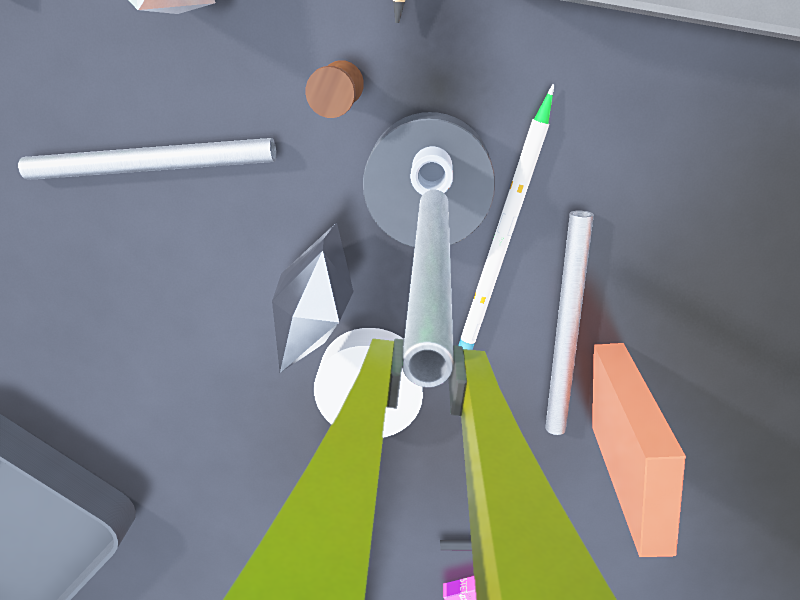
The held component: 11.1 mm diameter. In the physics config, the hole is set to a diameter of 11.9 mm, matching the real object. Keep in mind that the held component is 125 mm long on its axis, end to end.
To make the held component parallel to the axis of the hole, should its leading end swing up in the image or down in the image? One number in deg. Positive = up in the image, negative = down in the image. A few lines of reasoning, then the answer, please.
Leading end at [434, 203]
50 mm back along its center line: [432, 247]
If it were straight, that would be at [432, 246]
The difference has a component of 0.8 px down in the image
At about 2.97 px/mm, that's 0.8 / 2.97 = 0.3 mm
Its back end leans asin(0.3 / 50) = 0° that way
So: 0
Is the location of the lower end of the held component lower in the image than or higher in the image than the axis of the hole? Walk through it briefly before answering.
Leading end at [434, 203], hole at [431, 176]
Gap along the axis ≈ 24.9 mm
Pushed straight in, it lands at [434, 187]
Its miss has a component of 10.7 px down in the image
Scale that way ≈ 2.34 px/mm
Offset = 10.7 / 2.34 = 4.6 mm
So: Lower
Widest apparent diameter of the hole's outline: 28 px
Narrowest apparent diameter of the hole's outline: 28 px
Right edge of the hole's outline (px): [445, 176]
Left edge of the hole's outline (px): [417, 176]
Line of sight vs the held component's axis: 16 degrees
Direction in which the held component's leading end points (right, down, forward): [0.07, -0.42, 0.91]
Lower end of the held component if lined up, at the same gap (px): [431, 191]
